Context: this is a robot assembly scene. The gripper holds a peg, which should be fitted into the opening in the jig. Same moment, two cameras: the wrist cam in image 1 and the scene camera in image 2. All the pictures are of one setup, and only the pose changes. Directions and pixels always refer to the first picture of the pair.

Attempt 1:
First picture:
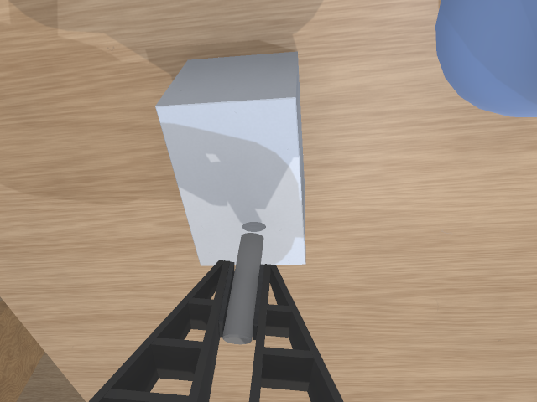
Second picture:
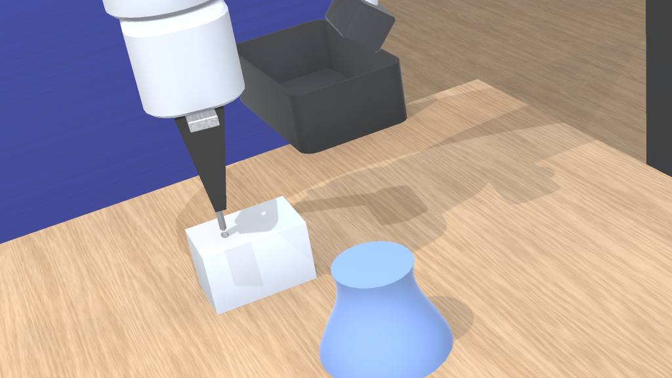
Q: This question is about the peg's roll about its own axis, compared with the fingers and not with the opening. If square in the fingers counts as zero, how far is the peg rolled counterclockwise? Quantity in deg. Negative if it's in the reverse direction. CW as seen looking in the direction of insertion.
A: 0.0
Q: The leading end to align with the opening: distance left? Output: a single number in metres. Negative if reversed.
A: 0.000
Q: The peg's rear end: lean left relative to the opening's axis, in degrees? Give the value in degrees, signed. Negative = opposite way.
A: 0.0
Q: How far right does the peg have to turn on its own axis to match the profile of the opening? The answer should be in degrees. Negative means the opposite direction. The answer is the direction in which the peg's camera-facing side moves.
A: -8.0
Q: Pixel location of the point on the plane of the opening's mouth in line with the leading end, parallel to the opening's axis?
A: (254, 227)

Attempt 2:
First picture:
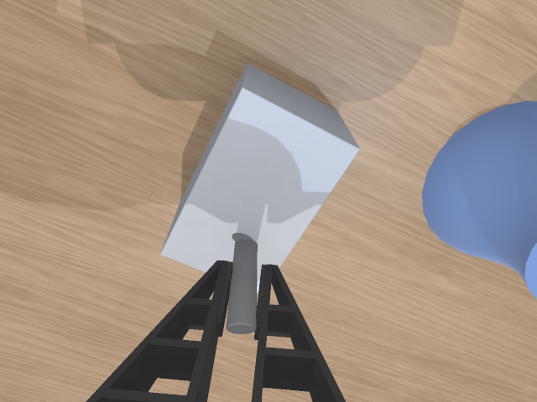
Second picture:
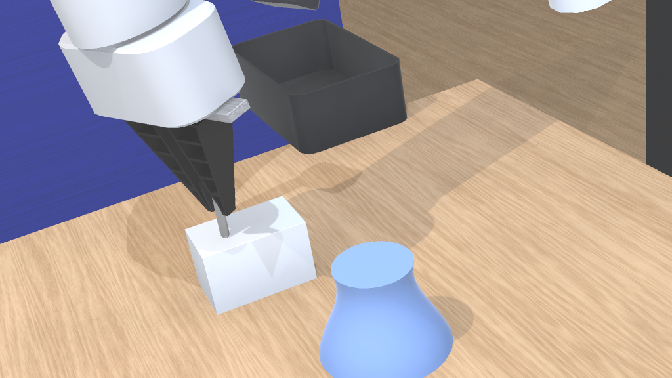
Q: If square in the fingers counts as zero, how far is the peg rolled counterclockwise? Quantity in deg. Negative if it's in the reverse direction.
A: 0.5
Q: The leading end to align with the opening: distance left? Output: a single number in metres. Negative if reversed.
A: 0.001
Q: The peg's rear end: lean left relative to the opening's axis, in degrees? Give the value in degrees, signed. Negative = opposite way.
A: -0.2
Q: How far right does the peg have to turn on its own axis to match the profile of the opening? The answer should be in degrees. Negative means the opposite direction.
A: 25.2
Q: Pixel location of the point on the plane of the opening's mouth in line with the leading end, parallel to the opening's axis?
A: (246, 241)

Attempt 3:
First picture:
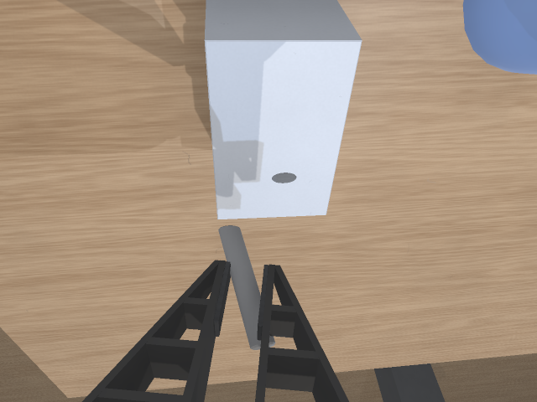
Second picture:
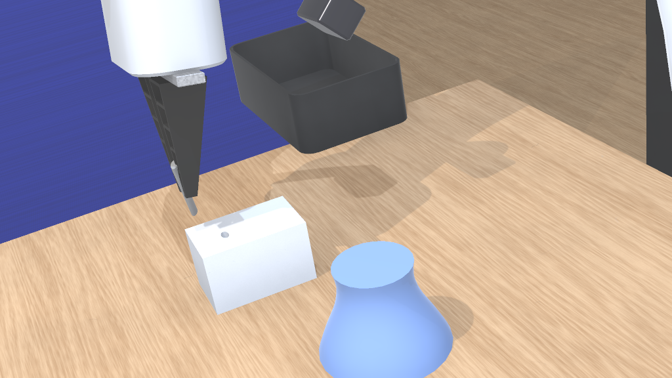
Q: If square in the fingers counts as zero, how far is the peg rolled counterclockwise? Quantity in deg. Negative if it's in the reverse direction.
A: -24.2
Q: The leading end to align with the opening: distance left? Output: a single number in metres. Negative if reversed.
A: -0.021
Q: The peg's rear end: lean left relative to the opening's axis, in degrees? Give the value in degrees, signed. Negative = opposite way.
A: -11.0
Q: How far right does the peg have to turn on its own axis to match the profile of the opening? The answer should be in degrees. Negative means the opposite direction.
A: -21.3
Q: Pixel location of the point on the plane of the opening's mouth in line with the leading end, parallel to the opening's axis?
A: (228, 204)
